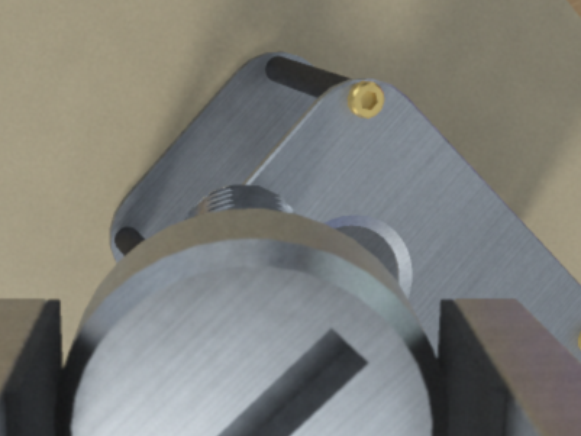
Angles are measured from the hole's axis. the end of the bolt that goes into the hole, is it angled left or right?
right
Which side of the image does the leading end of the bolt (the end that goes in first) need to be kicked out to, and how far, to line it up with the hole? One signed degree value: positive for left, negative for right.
19°
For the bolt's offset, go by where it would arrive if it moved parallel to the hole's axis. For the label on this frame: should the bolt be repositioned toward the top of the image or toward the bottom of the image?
Bottom
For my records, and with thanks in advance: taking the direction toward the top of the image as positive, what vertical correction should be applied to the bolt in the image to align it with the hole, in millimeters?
-10.9 mm
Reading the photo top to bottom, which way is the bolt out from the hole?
Toward the top
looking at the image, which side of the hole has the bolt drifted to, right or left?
left
